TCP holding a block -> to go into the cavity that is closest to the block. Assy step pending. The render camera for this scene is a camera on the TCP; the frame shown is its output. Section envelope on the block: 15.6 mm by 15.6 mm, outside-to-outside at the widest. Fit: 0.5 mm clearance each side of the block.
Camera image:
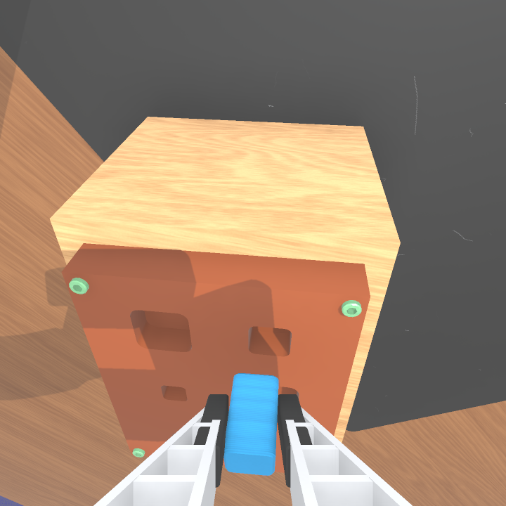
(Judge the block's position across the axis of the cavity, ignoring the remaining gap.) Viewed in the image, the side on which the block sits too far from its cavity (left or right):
Left
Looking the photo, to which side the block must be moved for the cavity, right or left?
Right
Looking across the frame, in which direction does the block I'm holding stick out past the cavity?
To the left.
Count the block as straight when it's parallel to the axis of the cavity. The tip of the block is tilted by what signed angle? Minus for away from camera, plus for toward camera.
+2°
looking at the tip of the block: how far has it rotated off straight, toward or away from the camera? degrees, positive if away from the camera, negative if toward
-2°
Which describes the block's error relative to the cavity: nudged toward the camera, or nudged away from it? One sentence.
It's nudged away from the camera.
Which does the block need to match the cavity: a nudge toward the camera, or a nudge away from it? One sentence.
It needs a nudge toward the camera.
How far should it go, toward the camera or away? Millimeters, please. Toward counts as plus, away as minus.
+1.9 mm
